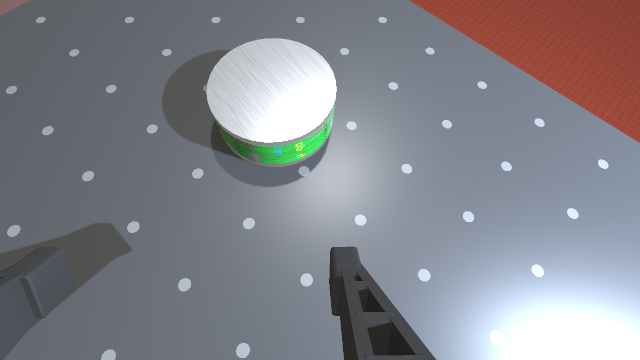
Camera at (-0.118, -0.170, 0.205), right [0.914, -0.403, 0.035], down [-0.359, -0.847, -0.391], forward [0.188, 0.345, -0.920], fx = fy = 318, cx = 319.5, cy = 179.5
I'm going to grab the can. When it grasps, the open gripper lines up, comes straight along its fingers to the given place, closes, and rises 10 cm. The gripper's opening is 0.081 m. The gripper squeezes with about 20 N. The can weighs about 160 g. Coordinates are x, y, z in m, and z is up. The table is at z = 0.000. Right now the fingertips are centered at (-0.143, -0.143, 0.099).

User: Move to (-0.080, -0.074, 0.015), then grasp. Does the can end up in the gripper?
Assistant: No.

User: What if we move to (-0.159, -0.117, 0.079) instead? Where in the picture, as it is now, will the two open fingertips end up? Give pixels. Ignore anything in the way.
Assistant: (54, 228) and (262, 228)

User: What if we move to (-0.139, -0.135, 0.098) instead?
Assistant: (84, 238) and (328, 238)

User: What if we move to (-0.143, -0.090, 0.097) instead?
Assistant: (58, 136) and (272, 138)

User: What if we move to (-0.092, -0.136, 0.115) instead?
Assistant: (210, 170) and (469, 172)
